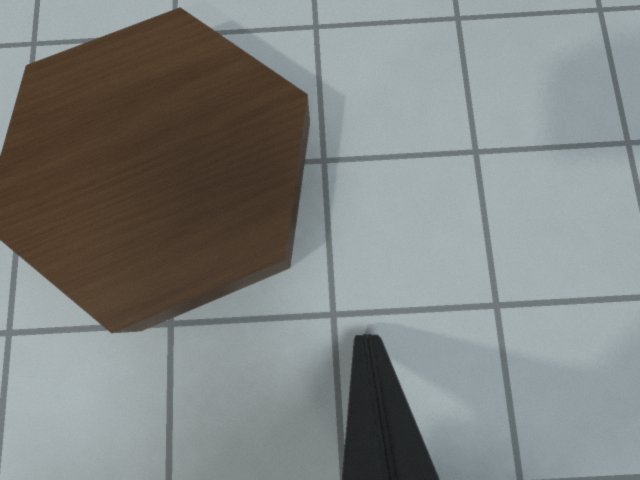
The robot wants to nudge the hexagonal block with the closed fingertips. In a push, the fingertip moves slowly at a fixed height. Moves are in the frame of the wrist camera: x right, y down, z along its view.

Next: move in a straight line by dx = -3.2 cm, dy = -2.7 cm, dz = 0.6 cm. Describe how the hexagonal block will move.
It slides along with almost no turn.

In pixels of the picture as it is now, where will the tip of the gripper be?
(243, 233)
